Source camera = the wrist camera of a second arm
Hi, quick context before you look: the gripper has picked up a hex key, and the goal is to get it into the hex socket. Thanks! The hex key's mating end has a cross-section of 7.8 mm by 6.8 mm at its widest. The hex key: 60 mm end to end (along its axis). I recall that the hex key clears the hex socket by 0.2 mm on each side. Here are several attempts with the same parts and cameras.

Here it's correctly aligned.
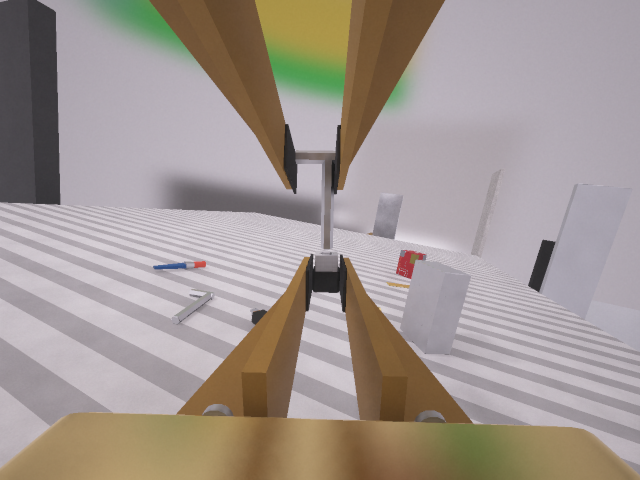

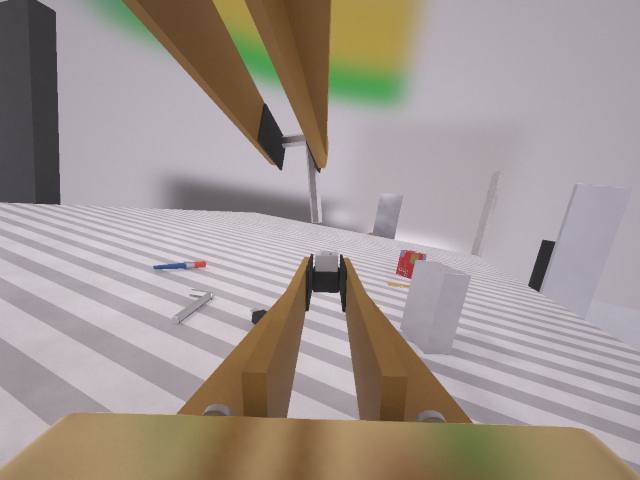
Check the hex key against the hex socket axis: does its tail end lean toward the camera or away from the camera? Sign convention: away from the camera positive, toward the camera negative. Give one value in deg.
0
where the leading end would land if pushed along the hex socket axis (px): [316, 247]
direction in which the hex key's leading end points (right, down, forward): [0.07, 0.98, 0.19]
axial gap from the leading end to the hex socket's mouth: 18.1 mm

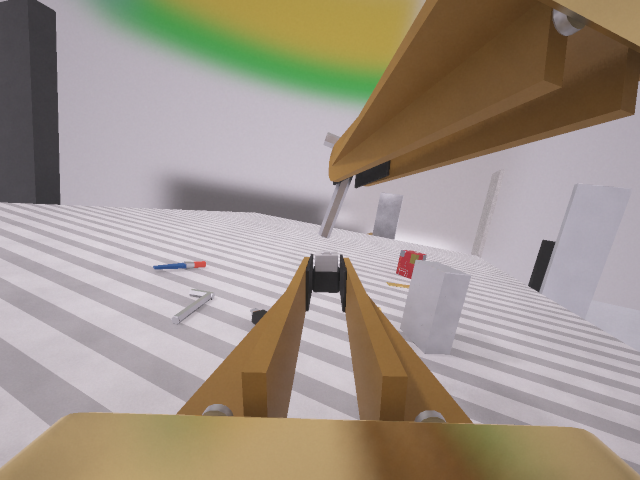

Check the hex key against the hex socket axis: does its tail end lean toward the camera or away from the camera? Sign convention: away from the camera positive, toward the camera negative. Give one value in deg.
0
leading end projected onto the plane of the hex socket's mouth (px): [323, 252]
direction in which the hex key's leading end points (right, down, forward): [-0.35, 0.92, 0.18]
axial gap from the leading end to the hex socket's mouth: 10.7 mm

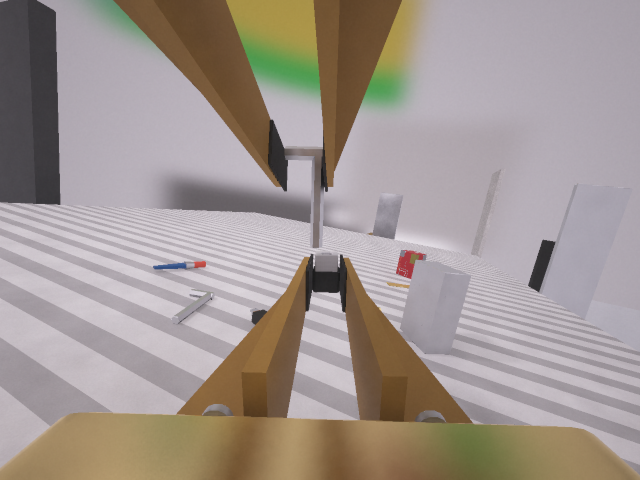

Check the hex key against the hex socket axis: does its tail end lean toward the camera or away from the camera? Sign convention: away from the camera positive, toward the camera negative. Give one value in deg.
0
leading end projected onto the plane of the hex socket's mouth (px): [316, 254]
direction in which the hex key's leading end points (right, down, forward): [-0.03, 0.98, 0.19]
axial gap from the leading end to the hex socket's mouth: 4.6 mm

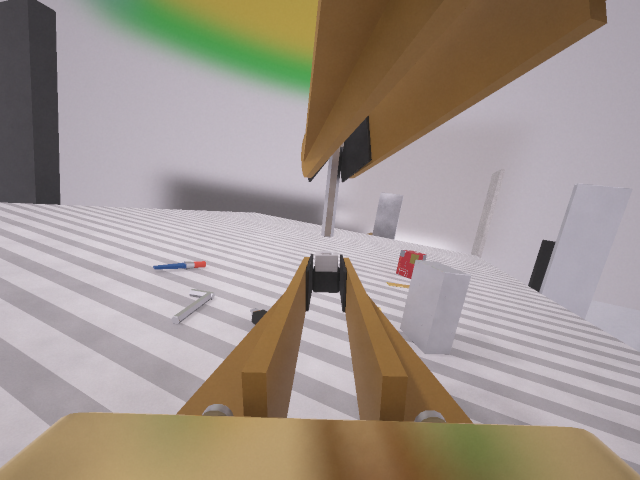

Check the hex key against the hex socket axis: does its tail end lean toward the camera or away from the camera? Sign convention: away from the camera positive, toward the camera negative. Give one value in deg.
0
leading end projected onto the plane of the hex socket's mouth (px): [326, 253]
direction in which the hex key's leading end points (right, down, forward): [-0.10, 0.98, 0.19]
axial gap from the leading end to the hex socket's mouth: 11.0 mm

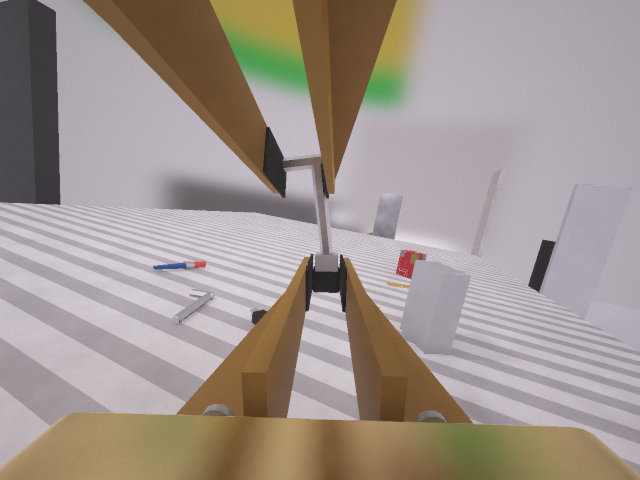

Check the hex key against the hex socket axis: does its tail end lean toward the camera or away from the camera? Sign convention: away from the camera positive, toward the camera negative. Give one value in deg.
-4
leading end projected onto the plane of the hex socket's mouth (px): [326, 254]
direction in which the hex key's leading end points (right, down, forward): [0.10, 0.96, 0.24]
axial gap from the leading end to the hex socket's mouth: 0.5 mm
